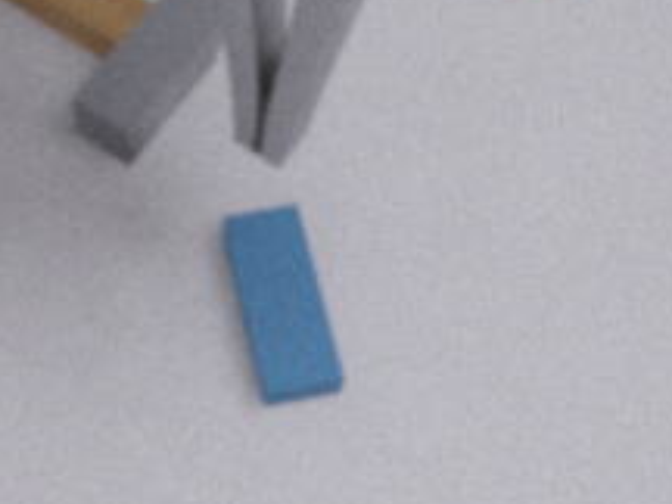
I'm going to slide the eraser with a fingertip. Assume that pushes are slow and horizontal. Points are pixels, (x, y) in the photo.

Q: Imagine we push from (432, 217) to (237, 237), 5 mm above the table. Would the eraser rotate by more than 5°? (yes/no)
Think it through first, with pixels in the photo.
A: In the photo, it goes mostly left.
The center of mass is at (280, 303).
The push's line passes above the center of mass.
Pushing left, above the center of mass, turns it counterclockwise.
Answer: yes
